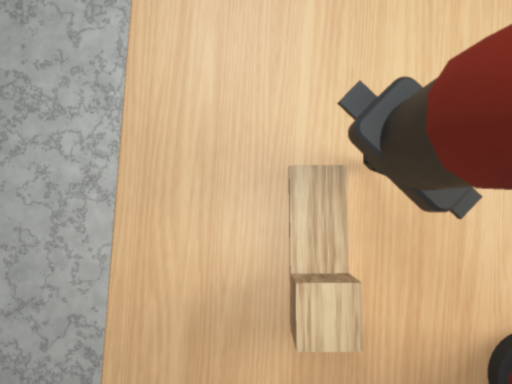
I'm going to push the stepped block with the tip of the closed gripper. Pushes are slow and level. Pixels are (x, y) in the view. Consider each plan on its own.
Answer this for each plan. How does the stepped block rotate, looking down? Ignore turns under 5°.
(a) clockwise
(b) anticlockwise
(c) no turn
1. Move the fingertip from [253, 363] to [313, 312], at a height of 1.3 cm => b
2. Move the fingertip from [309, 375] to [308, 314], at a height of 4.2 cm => a
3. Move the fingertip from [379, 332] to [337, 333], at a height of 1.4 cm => a
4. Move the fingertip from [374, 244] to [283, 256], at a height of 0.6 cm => b
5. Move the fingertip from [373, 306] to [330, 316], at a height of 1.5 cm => a
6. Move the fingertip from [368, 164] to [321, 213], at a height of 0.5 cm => b
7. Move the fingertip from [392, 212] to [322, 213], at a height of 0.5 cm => b
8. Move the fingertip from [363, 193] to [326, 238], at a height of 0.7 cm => b
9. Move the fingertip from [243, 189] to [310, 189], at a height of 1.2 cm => a
